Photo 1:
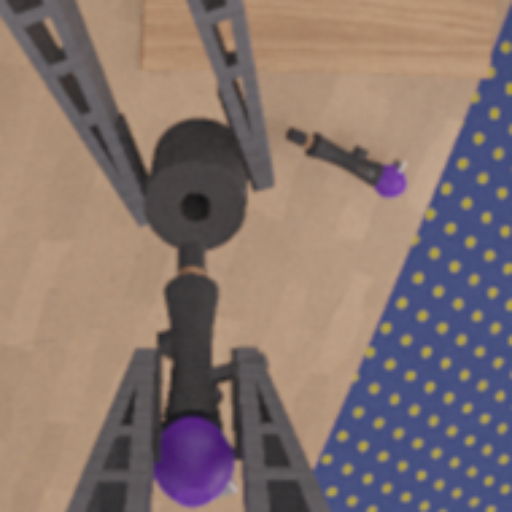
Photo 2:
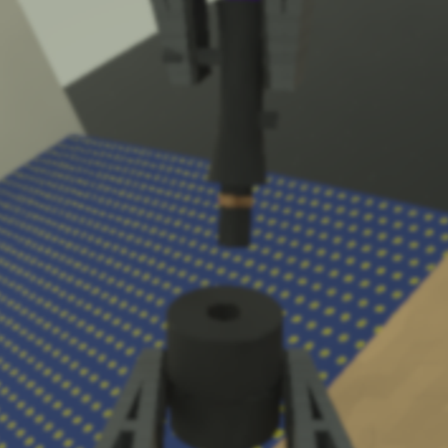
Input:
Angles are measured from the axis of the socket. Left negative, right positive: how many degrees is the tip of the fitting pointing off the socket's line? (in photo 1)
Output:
-4°
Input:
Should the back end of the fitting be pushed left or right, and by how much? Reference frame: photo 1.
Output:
Left, 4°
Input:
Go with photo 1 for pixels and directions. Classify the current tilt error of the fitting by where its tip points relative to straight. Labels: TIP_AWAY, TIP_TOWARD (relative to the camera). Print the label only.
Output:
TIP_TOWARD
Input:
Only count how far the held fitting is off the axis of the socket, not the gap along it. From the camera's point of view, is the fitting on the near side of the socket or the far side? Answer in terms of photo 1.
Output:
The far side.
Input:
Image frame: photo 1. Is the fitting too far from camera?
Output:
Yes
